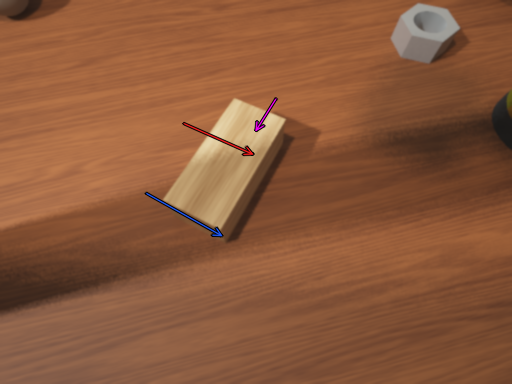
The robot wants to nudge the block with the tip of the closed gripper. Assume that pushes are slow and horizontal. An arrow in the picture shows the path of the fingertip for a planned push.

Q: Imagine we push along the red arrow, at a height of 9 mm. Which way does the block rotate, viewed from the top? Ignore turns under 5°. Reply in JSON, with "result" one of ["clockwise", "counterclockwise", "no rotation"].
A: {"result": "clockwise"}

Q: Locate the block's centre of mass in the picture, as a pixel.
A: [230, 168]
